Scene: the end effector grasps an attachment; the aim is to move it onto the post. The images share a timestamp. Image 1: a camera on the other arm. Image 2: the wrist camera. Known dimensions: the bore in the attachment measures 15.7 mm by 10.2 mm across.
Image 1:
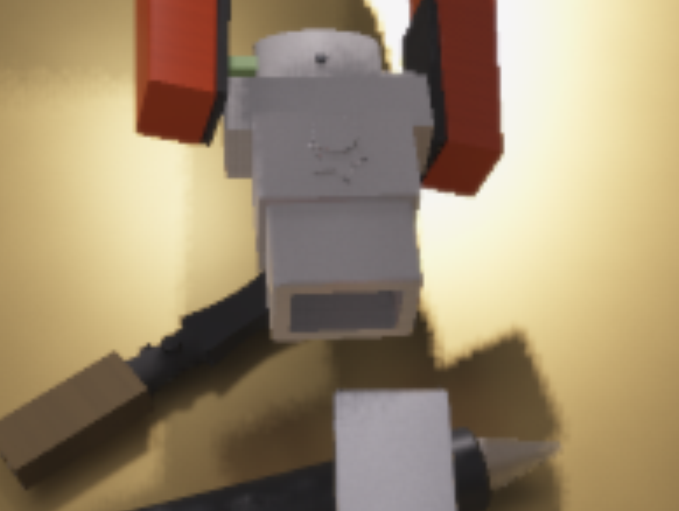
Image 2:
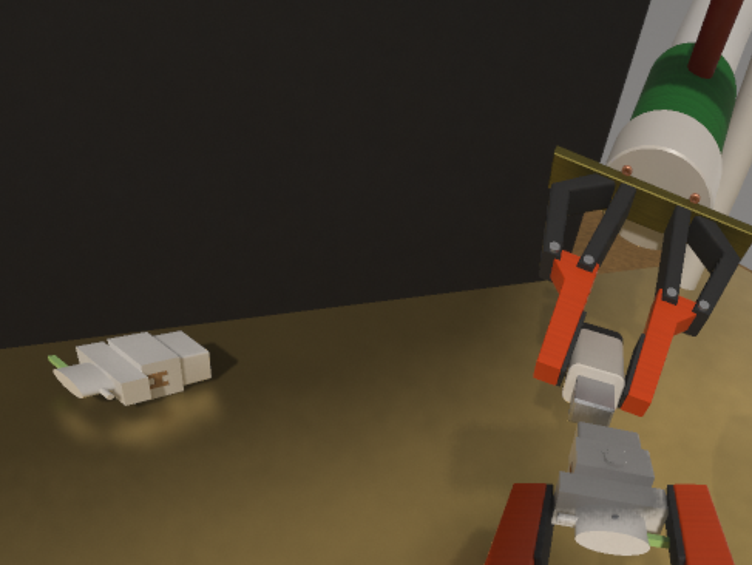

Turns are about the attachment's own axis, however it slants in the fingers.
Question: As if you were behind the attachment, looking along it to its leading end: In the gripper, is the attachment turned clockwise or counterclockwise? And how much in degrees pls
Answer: 14 degrees clockwise
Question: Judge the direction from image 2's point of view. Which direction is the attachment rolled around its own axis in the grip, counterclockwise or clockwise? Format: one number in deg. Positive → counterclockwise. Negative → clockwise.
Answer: -14
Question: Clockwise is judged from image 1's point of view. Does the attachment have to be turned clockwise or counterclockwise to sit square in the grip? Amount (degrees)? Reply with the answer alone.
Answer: 14 degrees clockwise
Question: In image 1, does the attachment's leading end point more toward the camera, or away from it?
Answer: Toward
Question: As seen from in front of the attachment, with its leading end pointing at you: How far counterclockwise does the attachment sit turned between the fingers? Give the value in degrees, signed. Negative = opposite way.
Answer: 14
